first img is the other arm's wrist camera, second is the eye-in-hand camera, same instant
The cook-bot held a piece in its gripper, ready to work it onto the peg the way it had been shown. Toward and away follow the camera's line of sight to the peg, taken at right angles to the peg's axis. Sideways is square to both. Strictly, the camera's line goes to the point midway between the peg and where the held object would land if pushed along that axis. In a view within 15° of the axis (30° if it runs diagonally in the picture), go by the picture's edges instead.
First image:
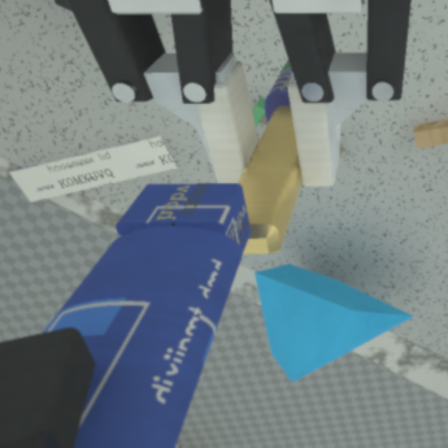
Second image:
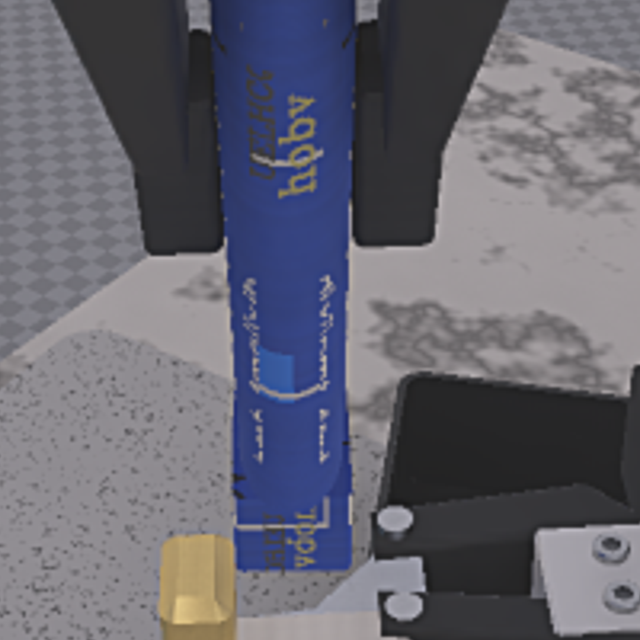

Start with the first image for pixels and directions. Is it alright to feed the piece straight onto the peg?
No. Move the piece 10.4 mm to the right and 6.2 mm further from the camera. Then slide it straight on.

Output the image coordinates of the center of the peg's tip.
(244, 246)

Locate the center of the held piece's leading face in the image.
(200, 209)

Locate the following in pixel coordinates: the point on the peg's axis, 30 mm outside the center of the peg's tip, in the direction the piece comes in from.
(186, 387)

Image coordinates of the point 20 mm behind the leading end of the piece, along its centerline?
(154, 291)

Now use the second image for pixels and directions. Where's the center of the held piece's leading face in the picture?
(292, 514)

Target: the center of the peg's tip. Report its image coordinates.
(195, 565)

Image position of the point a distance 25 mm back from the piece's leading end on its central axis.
(288, 337)

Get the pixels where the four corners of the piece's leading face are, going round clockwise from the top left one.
(237, 461), (345, 459), (351, 572), (235, 574)

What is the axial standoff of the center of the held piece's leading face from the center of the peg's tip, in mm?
1.4

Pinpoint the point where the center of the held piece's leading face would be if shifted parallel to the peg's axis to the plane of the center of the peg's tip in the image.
(292, 523)

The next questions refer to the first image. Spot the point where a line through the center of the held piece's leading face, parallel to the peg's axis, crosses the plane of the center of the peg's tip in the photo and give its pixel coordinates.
(203, 204)

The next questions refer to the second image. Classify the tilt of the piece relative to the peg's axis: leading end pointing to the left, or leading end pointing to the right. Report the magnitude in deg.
0.1° left
